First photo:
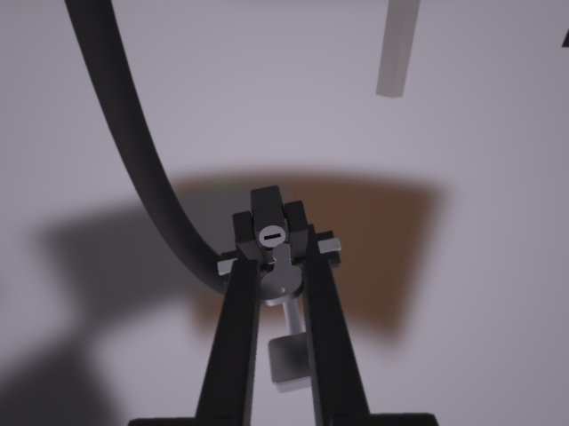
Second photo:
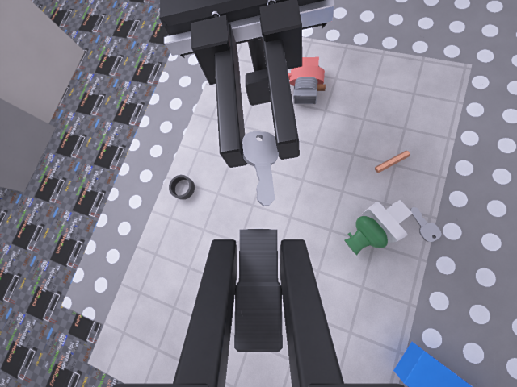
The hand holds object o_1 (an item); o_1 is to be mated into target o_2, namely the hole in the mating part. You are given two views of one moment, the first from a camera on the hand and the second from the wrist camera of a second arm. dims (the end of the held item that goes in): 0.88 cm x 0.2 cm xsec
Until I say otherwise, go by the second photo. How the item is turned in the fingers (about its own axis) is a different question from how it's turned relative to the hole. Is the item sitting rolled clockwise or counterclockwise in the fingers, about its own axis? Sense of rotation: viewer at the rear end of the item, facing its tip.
Counterclockwise
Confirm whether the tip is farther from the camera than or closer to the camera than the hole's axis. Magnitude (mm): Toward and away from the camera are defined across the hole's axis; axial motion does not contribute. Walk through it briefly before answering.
The second photo: tip at (266, 205), hole at (258, 230)
The first photo: tip at (281, 245), hole at (272, 236)
Let g be the gap along the axis, d the offset away from the second photo's camera, and s the offset to the right in the second photo
s ≈ 3.8 mm
In the second photo it looks 11.7 mm out along the axis: 1.0 g - 0.07 d = 11.7
In the first photo it looks 5.1 mm out along the axis: 0.59 g - 0.81 d - 0.03 s = 5.1
Solving: g = 11.9 mm, d = 2.2 mm
So: 2.2 mm farther
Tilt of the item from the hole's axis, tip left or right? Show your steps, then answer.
Tip at (266, 205)
30 mm back along its center line: (260, 150)
If it were straight, that would be at (266, 147)
The difference has a component of 5.6 px left
At about 1.94 px/mm, that's 5.6 / 1.94 = 2.9 mm
Its rear end leans asin(2.9 / 30) = 6° that way, so its tip points right
So: Right
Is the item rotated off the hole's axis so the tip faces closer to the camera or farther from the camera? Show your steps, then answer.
Tip at (266, 205)
30 mm back along its center line: (260, 150)
If it were straight, that would be at (266, 147)
The difference has a component of 2.4 px farther from the camera
At about 0.72 px/mm, that's 2.4 / 0.72 = 3.3 mm
Its rear end leans asin(3.3 / 30) = 6° that way, so its tip points closer to the camera
So: Closer
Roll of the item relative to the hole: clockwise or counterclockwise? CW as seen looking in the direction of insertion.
Counterclockwise
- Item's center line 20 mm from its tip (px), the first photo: (281, 268)
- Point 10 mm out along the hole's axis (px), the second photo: (258, 209)
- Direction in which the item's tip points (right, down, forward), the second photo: [0.09, 0.94, -0.32]
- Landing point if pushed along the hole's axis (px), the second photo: (266, 230)
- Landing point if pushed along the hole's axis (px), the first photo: (278, 232)
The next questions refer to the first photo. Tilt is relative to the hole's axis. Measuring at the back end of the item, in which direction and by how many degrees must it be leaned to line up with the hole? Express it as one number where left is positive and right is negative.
-6°
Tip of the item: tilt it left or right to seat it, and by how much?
Left by 6°
